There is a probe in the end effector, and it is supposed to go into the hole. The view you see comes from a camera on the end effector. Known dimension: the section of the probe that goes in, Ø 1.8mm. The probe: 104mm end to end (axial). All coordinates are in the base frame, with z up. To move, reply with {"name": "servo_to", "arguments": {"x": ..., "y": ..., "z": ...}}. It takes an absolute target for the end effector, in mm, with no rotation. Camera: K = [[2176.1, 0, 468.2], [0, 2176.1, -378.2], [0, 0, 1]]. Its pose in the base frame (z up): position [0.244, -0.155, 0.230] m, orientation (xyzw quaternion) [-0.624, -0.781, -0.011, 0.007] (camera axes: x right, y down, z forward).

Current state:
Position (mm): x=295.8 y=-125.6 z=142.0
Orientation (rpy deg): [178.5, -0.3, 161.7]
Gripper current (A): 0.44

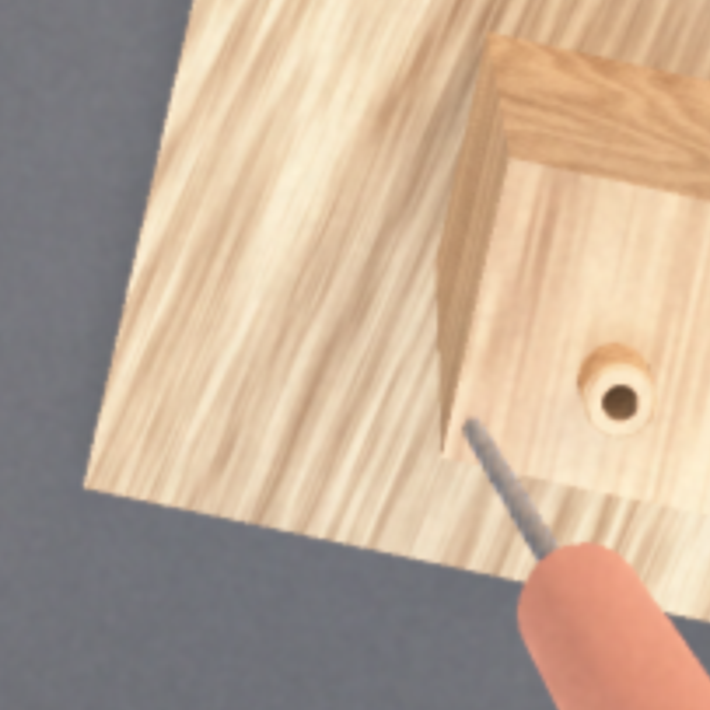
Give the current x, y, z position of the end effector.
x=295.8 y=-125.6 z=142.0
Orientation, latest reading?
[178.5, -0.3, 161.7]
